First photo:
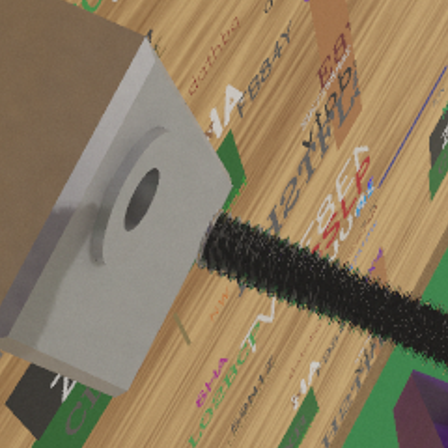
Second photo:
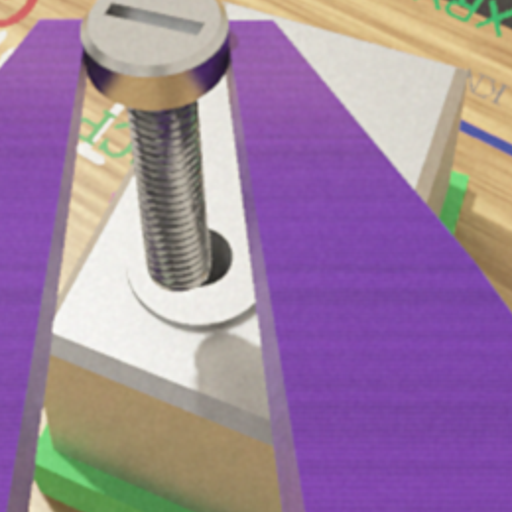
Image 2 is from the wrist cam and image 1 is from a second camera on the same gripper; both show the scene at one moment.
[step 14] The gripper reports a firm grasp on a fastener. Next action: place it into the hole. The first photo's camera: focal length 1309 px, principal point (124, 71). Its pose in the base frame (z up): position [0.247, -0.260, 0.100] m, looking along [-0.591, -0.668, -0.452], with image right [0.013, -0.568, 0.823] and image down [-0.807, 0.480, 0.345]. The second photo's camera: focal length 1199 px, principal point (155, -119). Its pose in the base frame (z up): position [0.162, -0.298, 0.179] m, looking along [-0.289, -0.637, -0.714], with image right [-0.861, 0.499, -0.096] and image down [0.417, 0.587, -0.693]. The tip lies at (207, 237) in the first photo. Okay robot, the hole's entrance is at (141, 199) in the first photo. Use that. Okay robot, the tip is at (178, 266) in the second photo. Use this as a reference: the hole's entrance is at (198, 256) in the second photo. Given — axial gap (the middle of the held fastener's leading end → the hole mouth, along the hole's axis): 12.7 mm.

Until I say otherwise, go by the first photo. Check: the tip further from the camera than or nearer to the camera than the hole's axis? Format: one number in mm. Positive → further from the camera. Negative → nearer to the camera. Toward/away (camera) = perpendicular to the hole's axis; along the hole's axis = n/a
-9.8
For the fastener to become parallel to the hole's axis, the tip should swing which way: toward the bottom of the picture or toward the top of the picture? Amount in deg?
up, 3°
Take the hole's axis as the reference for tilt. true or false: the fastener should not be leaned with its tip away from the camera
false
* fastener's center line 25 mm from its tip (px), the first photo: (403, 320)
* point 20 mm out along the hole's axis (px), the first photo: (277, 265)
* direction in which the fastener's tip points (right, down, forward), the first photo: [-0.90, -0.35, 0.27]
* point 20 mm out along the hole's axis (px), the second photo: (194, 163)
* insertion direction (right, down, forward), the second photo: [0.05, 0.77, 0.64]
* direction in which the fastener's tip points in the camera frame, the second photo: [0.08, 0.82, 0.57]
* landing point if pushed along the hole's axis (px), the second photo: (182, 322)
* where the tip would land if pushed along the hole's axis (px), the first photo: (118, 193)
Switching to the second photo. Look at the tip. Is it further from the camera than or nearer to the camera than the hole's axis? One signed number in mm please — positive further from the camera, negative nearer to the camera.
-9.5
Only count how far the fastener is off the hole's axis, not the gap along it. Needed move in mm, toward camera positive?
-9.5 mm
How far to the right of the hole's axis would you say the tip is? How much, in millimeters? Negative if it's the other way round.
-2.6
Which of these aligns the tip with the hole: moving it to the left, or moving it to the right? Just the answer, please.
right
